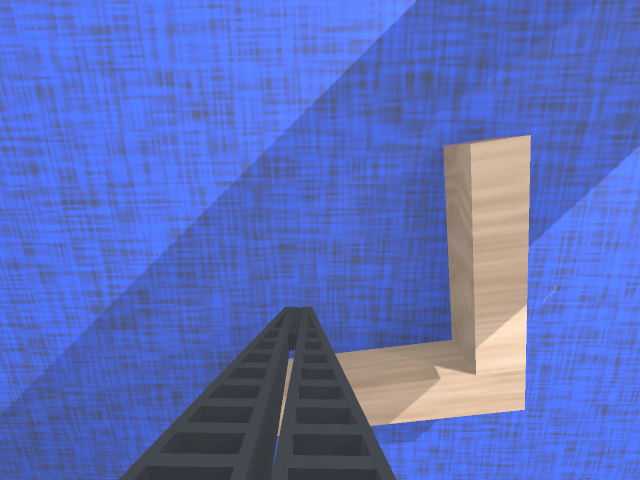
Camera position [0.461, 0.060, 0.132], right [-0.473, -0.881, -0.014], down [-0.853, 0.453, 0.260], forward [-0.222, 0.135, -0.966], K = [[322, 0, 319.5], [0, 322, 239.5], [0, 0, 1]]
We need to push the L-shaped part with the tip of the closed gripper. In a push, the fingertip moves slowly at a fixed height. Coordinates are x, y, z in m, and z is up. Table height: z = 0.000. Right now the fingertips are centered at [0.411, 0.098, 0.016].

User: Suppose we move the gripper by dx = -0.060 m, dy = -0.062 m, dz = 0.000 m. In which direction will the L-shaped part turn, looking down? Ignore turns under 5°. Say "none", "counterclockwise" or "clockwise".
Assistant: none
